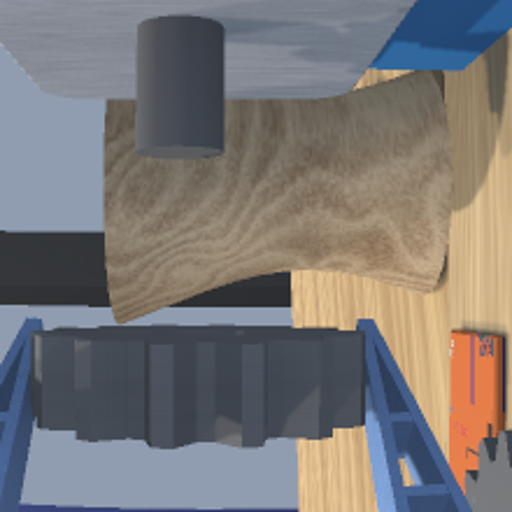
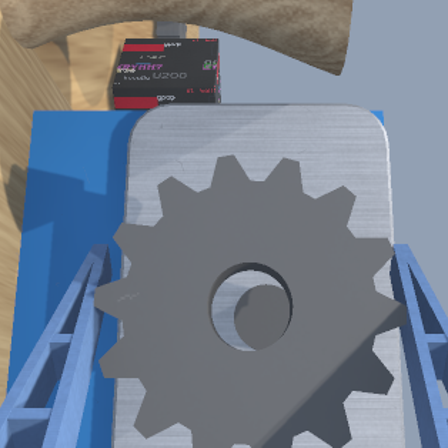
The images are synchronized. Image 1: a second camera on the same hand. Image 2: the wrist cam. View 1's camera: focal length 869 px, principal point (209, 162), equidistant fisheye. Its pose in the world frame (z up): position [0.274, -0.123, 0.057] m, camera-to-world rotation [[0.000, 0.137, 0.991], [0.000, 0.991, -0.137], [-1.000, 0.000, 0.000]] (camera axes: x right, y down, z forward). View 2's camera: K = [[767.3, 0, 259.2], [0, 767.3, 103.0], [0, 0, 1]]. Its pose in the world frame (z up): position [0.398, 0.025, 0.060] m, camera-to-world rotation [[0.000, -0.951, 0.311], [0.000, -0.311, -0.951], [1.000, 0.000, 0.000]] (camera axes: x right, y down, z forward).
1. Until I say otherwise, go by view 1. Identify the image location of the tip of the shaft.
(179, 152)
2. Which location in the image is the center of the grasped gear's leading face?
(198, 332)
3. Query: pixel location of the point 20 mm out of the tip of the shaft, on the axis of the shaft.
(179, 284)
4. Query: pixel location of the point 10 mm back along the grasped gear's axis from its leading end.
(198, 398)
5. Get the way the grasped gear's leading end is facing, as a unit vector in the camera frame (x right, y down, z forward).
[0.00, -0.99, 0.14]
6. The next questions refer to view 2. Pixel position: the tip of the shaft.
(266, 317)
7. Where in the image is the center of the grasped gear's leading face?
(250, 310)
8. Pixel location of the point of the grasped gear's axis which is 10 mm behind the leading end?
(250, 307)
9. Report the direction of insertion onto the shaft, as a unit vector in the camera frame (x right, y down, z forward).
[0.00, 0.31, 0.95]
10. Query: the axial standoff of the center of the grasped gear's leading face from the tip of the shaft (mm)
27
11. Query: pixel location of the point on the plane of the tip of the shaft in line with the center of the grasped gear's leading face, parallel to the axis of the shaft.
(252, 317)
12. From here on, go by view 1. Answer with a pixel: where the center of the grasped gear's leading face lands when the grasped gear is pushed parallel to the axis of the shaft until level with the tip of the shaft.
(198, 152)
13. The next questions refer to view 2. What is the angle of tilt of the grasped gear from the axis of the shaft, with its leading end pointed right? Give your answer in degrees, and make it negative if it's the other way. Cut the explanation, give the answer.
0
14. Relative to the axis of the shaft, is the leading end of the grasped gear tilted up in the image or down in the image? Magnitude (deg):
0°
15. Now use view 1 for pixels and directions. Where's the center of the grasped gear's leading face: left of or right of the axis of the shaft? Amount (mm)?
3 mm right
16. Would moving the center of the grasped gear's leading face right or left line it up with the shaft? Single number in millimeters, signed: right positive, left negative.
-3
